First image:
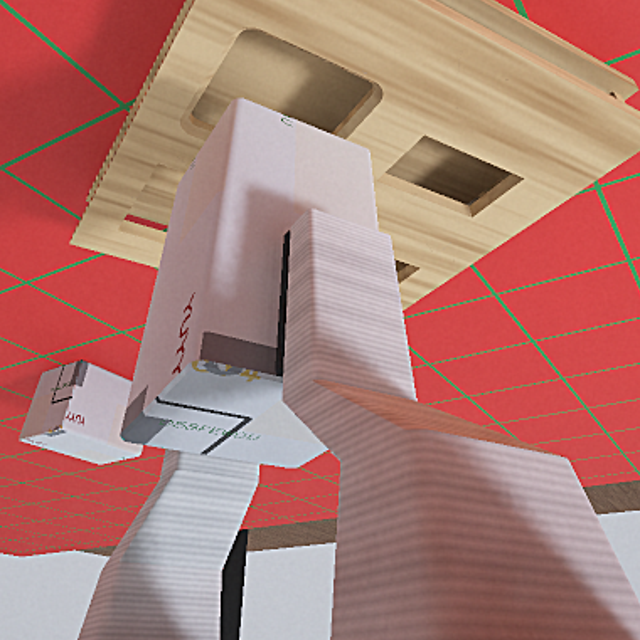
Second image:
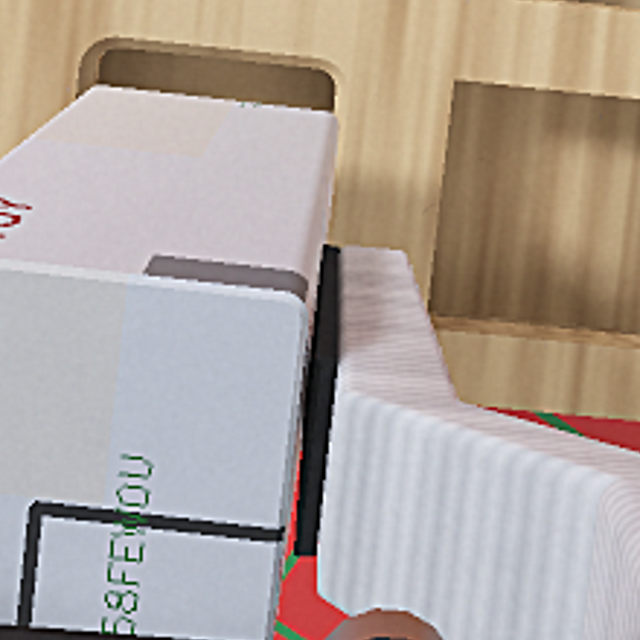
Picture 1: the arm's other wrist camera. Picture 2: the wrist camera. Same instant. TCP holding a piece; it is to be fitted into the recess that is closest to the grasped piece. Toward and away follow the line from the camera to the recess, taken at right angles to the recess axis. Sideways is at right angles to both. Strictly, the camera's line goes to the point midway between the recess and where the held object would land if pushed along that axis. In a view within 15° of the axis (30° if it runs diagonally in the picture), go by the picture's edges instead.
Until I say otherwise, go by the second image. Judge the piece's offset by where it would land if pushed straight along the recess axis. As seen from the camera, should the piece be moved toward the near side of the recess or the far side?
far

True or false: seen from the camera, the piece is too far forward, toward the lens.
True

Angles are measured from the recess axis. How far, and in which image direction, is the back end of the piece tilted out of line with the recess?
2° to the left

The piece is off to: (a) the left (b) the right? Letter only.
b

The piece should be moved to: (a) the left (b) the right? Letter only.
a
